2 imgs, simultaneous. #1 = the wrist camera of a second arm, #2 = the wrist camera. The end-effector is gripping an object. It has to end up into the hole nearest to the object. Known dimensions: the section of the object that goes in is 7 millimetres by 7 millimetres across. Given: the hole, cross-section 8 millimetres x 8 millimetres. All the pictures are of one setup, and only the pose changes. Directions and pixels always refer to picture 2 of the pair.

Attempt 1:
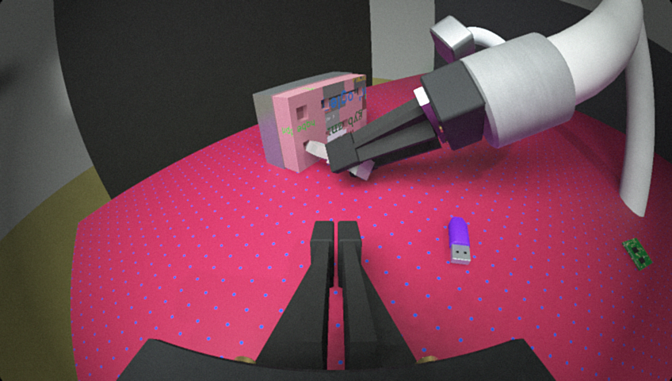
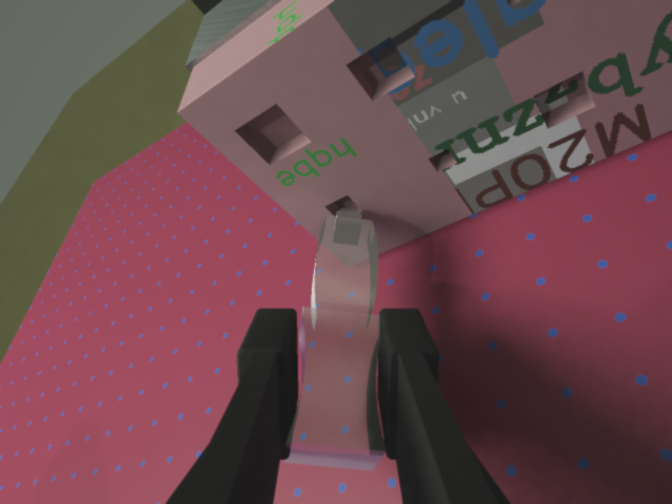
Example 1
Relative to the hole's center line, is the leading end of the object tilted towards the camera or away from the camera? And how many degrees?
towards, 3.3°
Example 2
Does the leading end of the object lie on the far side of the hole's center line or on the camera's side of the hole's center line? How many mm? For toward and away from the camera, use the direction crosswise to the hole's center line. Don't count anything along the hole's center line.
far side, 0.5 mm
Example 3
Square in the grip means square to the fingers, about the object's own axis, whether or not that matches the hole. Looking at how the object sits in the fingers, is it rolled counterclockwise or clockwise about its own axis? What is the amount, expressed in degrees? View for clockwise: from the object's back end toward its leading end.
clockwise, 6.6°
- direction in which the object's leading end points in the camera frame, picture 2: [0.06, -0.80, 0.60]

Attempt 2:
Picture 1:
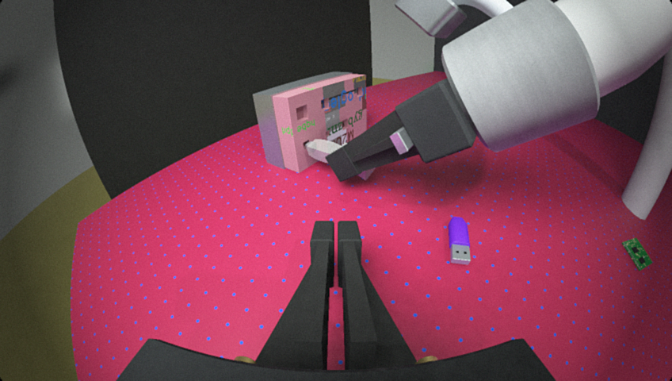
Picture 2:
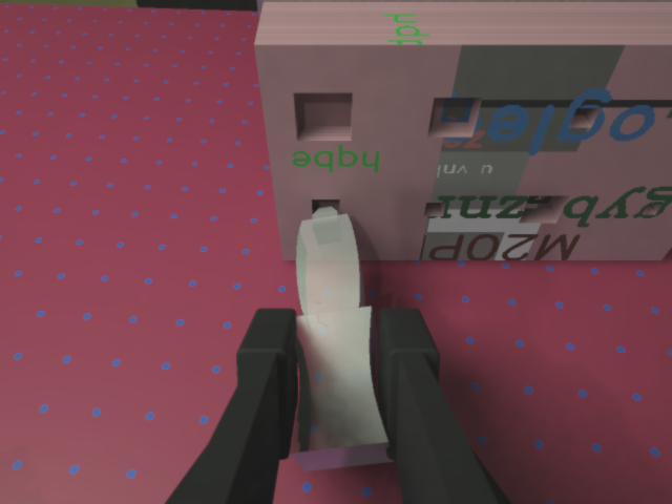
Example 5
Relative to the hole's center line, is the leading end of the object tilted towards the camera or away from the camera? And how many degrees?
towards, 3.9°
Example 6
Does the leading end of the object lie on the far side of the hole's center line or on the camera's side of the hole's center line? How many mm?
far side, 0.2 mm
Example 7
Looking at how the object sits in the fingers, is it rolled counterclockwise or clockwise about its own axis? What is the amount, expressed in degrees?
counterclockwise, 8.9°
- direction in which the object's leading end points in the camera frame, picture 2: [-0.07, -0.80, 0.59]

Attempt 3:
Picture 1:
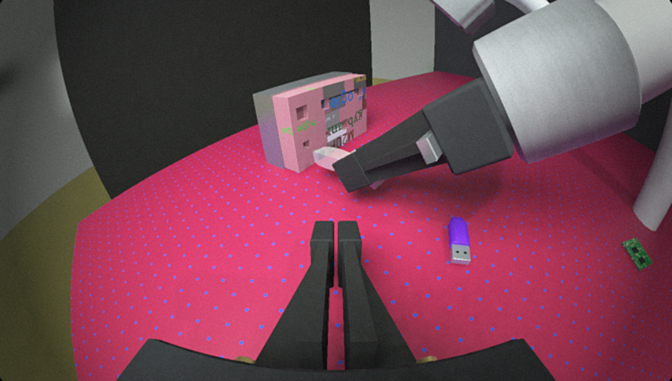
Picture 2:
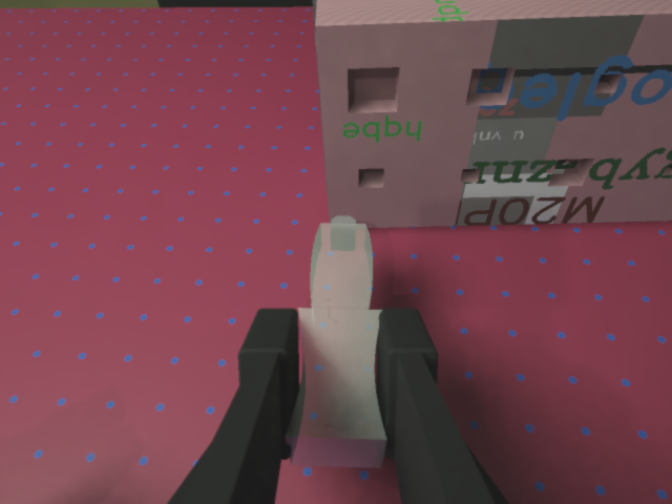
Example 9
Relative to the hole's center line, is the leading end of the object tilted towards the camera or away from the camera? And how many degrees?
away, 1.5°
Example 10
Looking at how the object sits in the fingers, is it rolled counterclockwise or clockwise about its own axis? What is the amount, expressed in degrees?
0.0°
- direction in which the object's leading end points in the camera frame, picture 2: [0.03, -0.74, 0.67]

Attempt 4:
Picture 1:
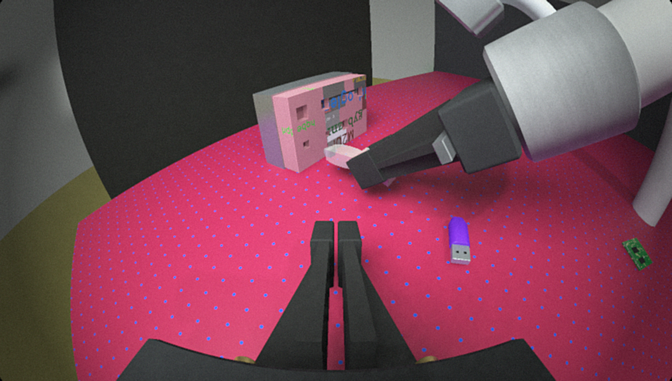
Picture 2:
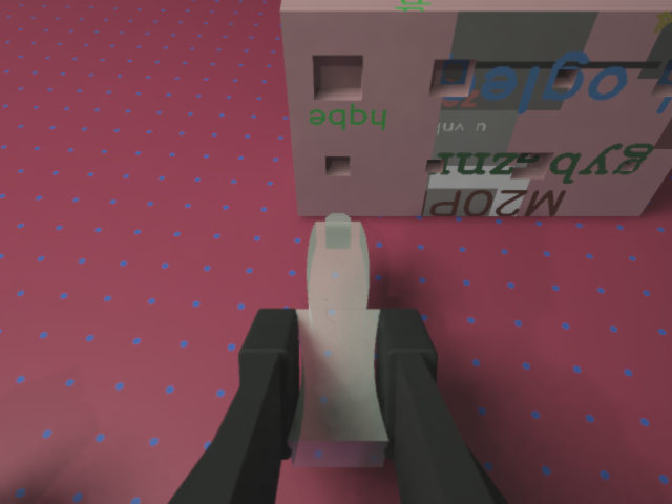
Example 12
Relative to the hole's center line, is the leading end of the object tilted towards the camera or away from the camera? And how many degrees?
0.0°
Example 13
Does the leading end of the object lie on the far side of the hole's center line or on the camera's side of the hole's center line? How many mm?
0.0 mm
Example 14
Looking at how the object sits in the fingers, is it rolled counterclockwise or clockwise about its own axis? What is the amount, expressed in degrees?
0.0°
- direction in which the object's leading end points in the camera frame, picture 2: [0.00, -0.76, 0.65]
